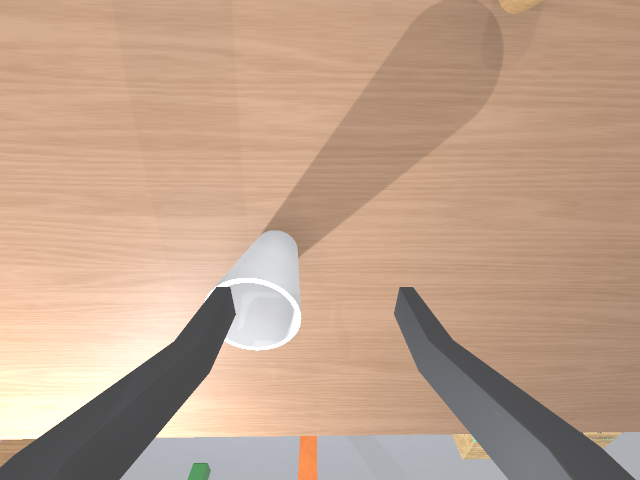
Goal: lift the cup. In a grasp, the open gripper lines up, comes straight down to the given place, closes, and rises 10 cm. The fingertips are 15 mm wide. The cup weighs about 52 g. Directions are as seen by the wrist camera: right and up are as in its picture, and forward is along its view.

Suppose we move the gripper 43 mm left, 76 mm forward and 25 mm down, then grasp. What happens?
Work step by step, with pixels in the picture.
Open fingertips: [216, 305] and [306, 305]
Their height above the table: 71 mm
Way in: clear.
The fingers overlap it by 23 mm from their tips.
Width at the pads: 62 mm
Once gripped, the pads press on it head-on.
Weight: about 52 g
Center of mass: [267, 275], 11 mm horizontally from the middle of where it's gripped
The pads can hold that.
Answer: It's held firmly, and lifts cleanly.
